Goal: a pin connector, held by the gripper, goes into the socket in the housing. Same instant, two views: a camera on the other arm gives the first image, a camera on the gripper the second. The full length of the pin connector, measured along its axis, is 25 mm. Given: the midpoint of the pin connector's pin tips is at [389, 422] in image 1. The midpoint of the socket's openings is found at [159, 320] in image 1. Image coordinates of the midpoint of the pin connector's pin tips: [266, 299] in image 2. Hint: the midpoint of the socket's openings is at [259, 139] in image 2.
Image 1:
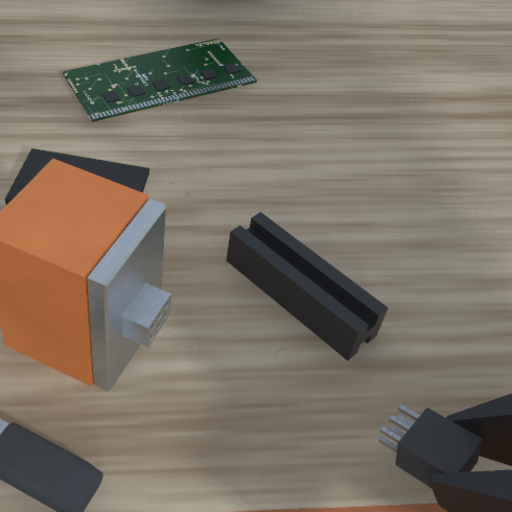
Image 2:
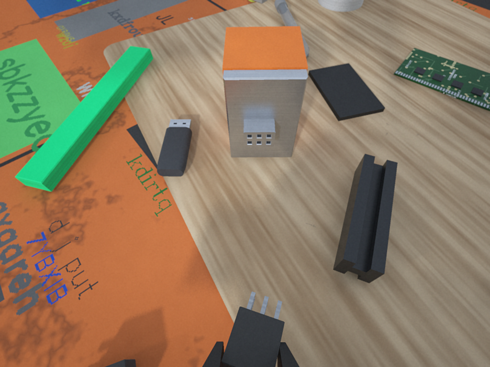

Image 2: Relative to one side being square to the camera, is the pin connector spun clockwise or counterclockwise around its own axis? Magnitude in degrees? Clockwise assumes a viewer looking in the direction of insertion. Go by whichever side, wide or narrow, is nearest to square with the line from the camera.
Counterclockwise, 2°
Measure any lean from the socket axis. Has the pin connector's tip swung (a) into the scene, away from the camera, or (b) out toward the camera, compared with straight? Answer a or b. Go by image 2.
a
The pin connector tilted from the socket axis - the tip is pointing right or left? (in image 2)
Right
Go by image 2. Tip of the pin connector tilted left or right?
Right
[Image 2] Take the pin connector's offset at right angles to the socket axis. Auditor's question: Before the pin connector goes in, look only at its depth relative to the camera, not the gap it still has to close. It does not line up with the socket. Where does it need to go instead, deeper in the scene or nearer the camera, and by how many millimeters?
Nearer the camera, 2.9 mm
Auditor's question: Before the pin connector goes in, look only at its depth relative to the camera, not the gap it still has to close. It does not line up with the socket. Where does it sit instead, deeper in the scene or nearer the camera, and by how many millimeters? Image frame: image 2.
Deeper in the scene, 2.9 mm
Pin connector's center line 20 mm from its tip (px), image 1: [450, 460]
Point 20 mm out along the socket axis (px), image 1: [214, 344]
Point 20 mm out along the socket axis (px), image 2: [259, 170]
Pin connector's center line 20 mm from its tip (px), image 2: [250, 358]
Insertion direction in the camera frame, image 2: [0.01, -0.84, 0.54]
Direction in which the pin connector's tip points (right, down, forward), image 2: [0.31, -0.68, 0.67]
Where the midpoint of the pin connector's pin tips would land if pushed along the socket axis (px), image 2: [261, 143]
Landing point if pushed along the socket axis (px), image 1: [161, 322]
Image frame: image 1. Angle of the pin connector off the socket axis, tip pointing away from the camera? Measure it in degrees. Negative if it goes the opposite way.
20
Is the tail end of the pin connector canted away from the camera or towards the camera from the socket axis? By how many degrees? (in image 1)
Towards, 20°
